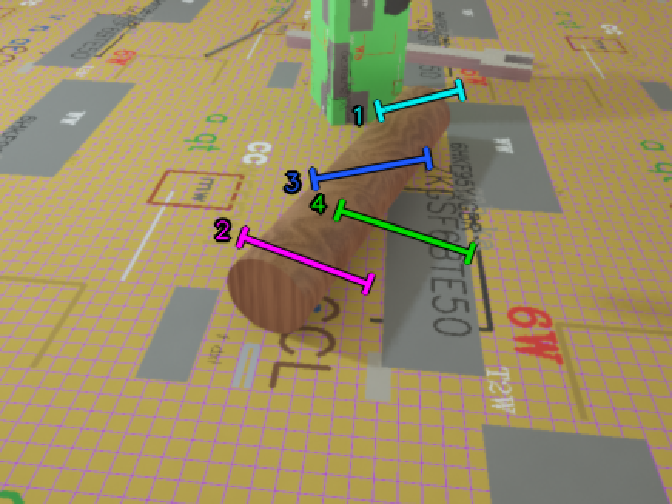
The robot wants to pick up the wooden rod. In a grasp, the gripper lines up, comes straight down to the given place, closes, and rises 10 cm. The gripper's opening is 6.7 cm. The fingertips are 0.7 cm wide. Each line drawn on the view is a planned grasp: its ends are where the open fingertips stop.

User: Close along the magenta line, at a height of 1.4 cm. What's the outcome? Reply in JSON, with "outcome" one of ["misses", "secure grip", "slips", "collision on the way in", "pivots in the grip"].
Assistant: {"outcome": "secure grip"}
